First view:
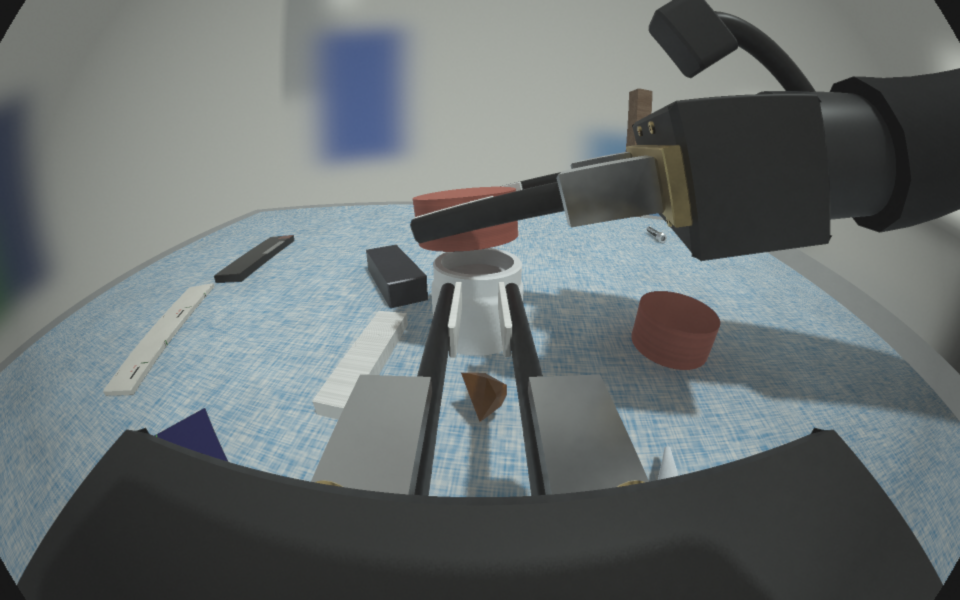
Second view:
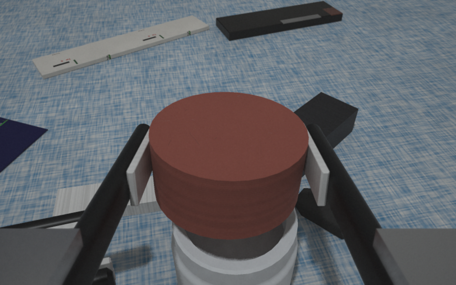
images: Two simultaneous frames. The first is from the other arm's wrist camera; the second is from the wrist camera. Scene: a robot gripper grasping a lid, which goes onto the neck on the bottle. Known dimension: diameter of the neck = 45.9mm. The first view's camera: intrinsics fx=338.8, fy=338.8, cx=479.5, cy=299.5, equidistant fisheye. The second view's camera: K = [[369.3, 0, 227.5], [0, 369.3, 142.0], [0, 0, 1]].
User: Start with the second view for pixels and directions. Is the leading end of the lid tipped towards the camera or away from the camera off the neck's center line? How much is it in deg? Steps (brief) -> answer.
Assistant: If it were straight, the lid would be seen about 42° from end-on
It's seen about 48° from end-on
Its top leans 48 - 42 = 6° away from the camera, so its leading end points towards the camera
So: towards, 6°
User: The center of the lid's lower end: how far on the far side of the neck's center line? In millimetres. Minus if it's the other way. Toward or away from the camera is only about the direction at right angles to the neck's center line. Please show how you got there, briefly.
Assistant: The second view: leading end at [226, 184], neck at [234, 214]
The first view: leading end at [468, 238], neck at [477, 260]
Let g be the gap along the axis, d the offset away from the second view's camera, and s the offset to the right in the second view
s ≈ -3.0 mm
In the second view it looks 10.6 mm out along the axis: 0.61 g + 0.79 d + 0.01 s = 10.6
In the first view it looks 11.1 mm out along the axis: 0.94 g + 0.11 d + 0.33 s = 11.1
Solving: g = 12.4 mm, d = 3.9 mm
So: 3.9
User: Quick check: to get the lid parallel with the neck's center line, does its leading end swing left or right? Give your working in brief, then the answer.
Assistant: Leading end at [226, 184]
20 mm back along its center line: [228, 137]
If it were straight, that would be at [226, 141]
The difference has a component of 2.1 px right
At about 3.15 px/mm, that's 2.1 / 3.15 = 0.7 mm
Its top leans asin(0.7 / 20) = 2° that way, so its leading end points left
So: right
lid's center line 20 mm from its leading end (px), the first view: [464, 198]
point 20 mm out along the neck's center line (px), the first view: [477, 222]
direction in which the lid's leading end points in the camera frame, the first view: [0.08, 0.92, 0.39]
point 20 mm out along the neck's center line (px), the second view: [235, 177]
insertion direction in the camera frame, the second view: [0.00, 0.75, 0.66]
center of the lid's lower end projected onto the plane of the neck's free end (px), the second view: [226, 206]
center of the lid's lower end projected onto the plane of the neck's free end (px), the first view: [468, 261]
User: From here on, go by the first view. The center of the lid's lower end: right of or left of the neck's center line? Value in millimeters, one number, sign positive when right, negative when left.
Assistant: -4.7
